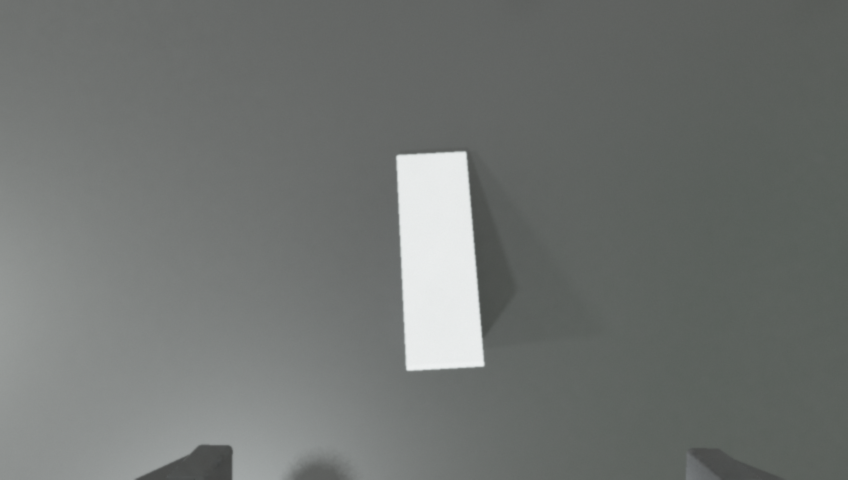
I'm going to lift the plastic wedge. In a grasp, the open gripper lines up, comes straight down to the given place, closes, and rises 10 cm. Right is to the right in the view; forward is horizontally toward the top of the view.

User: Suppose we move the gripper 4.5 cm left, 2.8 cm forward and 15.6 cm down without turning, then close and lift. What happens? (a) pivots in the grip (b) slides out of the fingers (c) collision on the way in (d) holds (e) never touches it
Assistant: c

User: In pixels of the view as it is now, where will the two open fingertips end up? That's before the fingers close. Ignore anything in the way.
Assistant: [237, 280] and [446, 282]

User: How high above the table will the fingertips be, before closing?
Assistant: 0.6 cm

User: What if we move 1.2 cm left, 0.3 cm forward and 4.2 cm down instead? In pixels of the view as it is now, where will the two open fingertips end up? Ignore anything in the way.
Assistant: [234, 402] and [578, 405]

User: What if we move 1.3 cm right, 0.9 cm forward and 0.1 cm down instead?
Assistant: [293, 427] and [741, 431]
